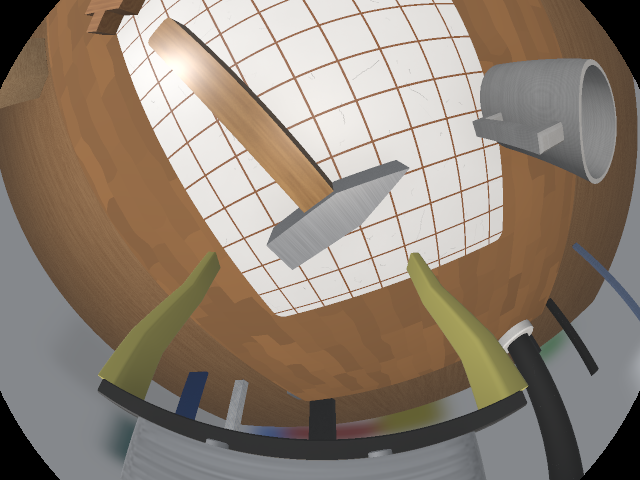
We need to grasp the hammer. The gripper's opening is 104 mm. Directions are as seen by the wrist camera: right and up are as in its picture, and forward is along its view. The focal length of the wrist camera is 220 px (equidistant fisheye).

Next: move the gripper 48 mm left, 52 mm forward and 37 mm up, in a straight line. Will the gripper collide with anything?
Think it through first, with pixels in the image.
Path of the gripper's tip: (311, 262) to (252, 207)
Height above the table: 72 mm to 9 mm
After 55 mm, a finger hits the hammer at (343, 227).
Answer: Yes
